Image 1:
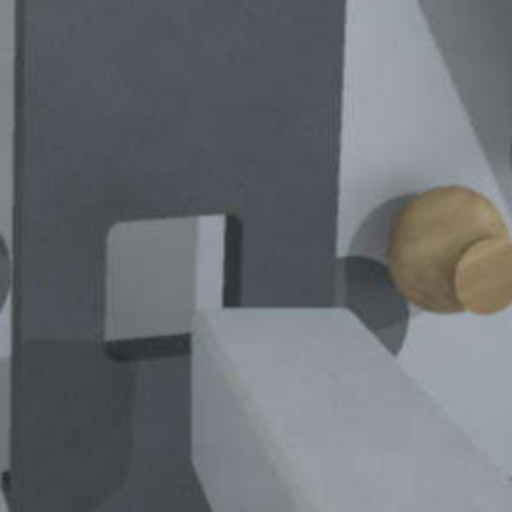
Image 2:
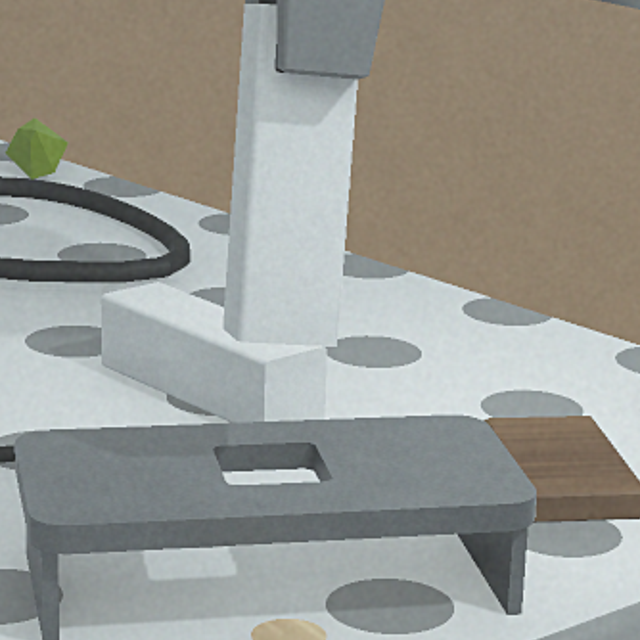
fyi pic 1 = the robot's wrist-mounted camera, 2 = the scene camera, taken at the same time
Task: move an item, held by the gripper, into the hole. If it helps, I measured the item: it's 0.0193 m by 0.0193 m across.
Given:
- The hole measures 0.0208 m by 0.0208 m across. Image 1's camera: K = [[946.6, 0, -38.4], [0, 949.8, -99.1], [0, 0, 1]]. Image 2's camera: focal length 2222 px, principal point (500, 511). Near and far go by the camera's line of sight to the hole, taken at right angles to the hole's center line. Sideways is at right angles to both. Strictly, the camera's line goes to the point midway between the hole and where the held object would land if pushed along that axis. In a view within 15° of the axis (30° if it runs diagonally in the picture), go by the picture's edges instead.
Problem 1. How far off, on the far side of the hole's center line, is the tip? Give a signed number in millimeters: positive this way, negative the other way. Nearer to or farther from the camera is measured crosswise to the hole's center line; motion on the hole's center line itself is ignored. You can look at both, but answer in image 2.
-0.9
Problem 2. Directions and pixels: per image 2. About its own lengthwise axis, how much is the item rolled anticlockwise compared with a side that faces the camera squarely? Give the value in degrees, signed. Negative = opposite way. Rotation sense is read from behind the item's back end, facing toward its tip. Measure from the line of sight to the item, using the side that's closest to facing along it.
11
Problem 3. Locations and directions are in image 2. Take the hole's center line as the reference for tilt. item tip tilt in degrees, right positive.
-3
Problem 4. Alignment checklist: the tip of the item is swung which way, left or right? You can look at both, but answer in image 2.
left
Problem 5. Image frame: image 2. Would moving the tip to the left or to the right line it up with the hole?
left
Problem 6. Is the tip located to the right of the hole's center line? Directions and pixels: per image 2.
yes
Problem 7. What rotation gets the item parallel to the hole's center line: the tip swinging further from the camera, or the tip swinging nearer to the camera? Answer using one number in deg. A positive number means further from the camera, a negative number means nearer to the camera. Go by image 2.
11
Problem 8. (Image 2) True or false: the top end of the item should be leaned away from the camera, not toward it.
False
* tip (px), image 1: (273, 390)
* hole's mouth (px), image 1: (174, 288)
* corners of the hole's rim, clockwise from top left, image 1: (107, 223), (243, 213), (238, 350), (104, 364)
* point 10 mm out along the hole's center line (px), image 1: (204, 323)
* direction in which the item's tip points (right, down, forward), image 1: [0.00, 0.00, 1.00]
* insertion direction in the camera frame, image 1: [-0.18, -0.08, 0.98]
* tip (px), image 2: (279, 337)
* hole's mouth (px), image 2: (271, 463)
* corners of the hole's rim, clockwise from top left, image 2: (211, 446), (313, 441), (334, 480), (227, 485)
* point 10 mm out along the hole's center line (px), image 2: (273, 415)
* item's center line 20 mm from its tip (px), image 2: (286, 233)
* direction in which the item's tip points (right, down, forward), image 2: [-0.09, 0.98, 0.20]
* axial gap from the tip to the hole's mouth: 26.5 mm
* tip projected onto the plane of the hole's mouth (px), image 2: (276, 465)
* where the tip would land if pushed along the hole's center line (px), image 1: (181, 283)
